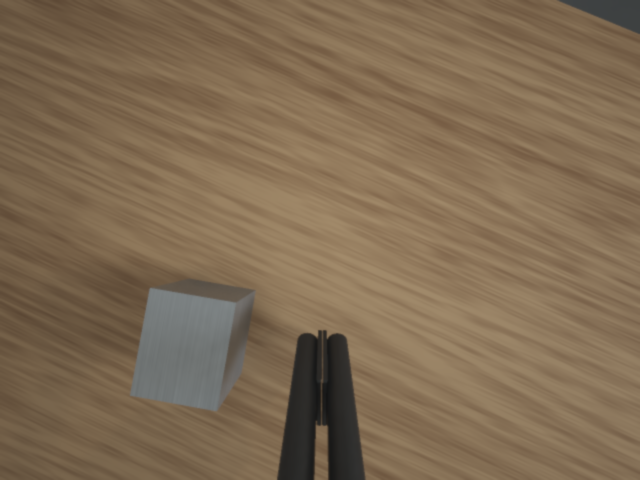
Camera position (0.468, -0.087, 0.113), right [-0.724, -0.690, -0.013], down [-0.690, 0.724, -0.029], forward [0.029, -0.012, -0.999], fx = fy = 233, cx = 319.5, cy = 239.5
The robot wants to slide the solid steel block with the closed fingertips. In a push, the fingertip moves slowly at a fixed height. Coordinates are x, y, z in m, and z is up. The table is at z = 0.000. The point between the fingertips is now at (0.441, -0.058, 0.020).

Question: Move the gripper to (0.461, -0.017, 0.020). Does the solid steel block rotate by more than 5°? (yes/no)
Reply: yes
